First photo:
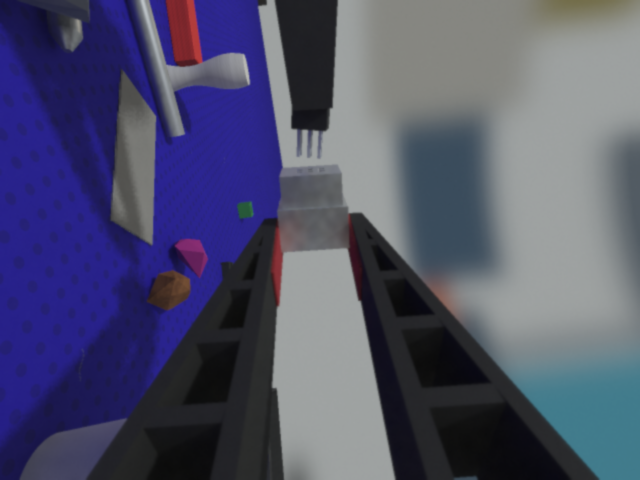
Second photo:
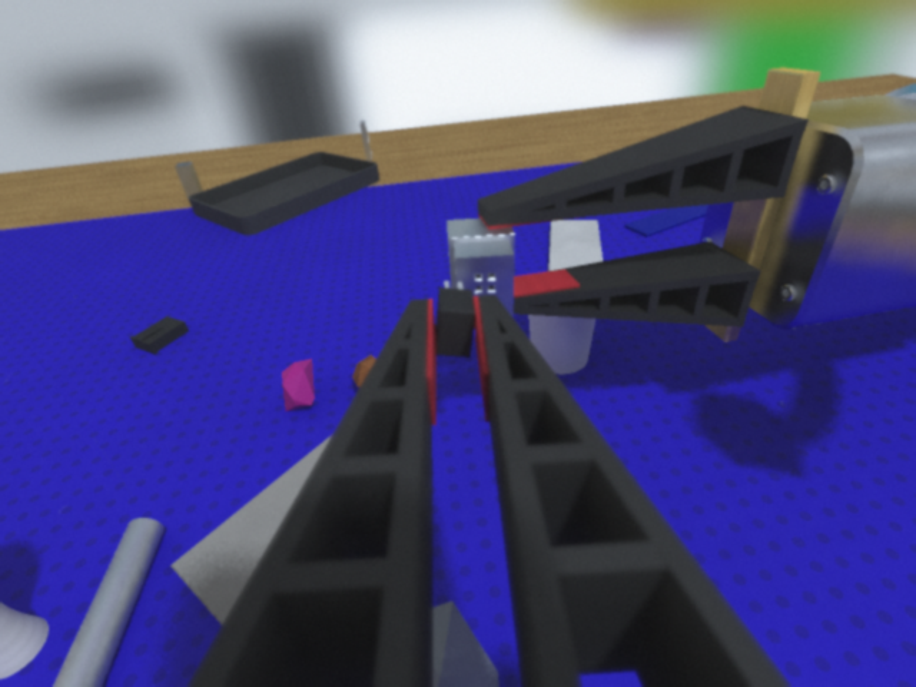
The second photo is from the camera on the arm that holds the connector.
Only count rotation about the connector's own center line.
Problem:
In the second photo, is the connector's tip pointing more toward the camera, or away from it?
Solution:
Away

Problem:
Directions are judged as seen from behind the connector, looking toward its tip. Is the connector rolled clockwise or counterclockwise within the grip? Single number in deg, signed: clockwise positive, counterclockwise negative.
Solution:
9

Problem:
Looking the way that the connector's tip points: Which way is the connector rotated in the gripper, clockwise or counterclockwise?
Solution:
Clockwise
